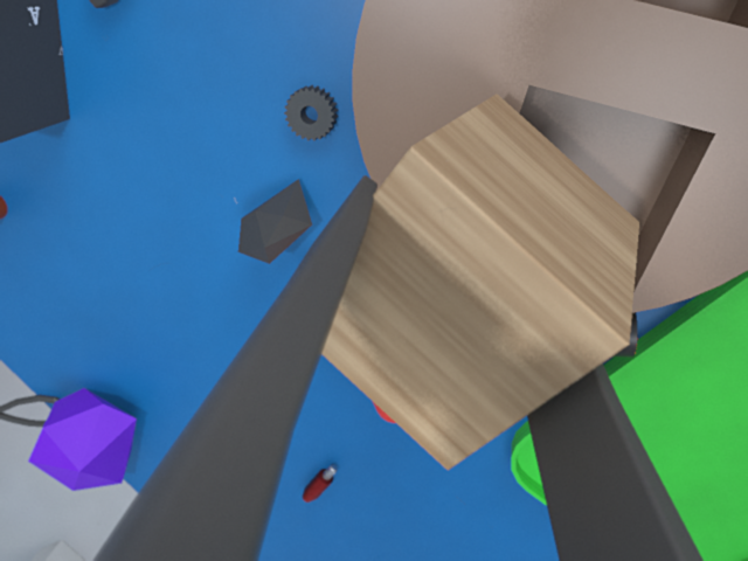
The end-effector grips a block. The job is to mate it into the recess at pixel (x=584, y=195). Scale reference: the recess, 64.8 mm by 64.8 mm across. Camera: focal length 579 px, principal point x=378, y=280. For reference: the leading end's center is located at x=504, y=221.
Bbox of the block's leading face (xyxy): [390, 93, 639, 330]
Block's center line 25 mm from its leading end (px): x=486, y=248
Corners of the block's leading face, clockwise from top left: x=497, y=93, x=639, y=221, x=509, y=330, x=390, y=221
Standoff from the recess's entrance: 26.7 mm
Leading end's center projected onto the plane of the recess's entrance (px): x=504, y=195
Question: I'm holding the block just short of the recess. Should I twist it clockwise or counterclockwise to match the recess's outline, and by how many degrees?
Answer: Counterclockwise, 24 degrees.
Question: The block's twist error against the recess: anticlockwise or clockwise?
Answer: The twist error is clockwise.
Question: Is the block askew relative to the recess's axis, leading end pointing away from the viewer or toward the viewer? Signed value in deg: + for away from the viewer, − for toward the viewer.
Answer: 5
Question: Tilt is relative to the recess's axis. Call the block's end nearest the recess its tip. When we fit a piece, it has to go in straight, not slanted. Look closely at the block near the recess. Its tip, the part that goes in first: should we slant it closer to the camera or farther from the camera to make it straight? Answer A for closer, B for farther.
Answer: A
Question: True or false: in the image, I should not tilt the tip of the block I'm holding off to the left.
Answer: False
